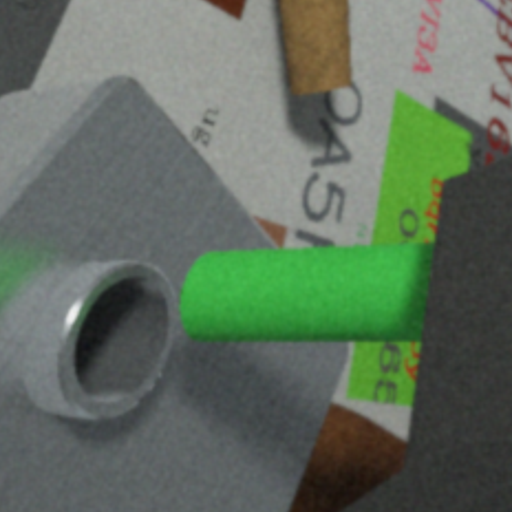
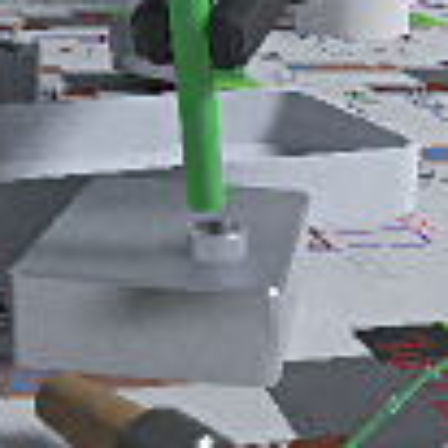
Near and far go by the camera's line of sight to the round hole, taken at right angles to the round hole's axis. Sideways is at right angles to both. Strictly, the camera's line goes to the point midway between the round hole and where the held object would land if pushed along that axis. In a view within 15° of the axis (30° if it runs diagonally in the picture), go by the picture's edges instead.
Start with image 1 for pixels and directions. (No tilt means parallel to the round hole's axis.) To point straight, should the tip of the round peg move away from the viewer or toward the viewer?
away
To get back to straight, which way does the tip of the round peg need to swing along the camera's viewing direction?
Away from the camera
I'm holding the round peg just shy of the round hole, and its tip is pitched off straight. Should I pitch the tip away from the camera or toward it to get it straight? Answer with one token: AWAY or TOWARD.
AWAY
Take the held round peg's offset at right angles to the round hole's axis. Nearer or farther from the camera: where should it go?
nearer
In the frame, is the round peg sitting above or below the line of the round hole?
Above
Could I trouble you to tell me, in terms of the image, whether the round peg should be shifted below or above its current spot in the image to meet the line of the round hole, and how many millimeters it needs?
Below, 4.0 mm
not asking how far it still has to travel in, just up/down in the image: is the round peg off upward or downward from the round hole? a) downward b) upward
b
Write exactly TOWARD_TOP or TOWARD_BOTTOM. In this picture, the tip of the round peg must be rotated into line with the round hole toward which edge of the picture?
TOWARD_TOP
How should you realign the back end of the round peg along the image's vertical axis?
Tilt it down
